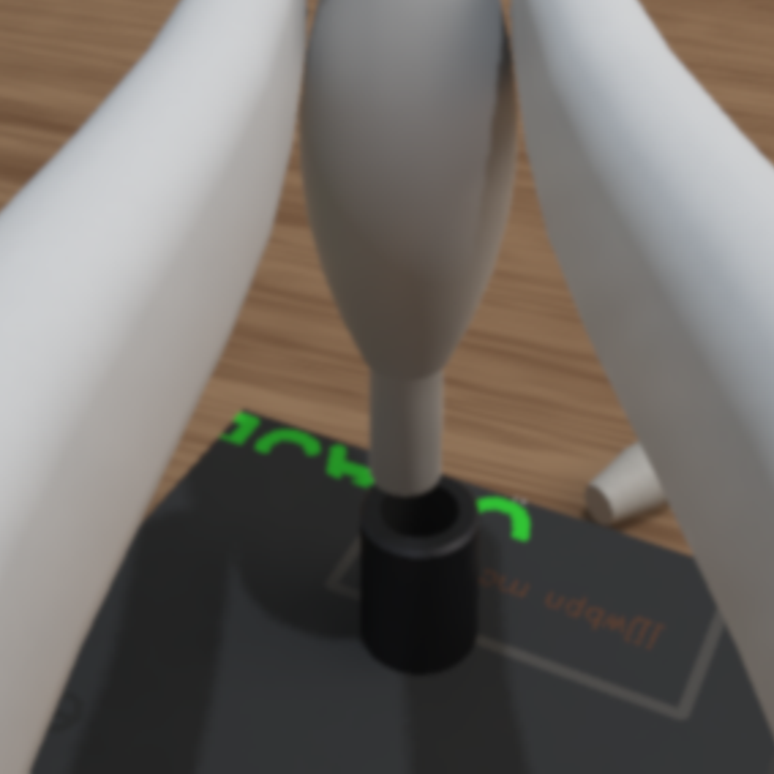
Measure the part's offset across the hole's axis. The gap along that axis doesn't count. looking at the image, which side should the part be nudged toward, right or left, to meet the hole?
right
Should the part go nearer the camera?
No
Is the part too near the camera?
Yes
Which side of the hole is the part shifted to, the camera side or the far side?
The camera side, 1.8 mm.
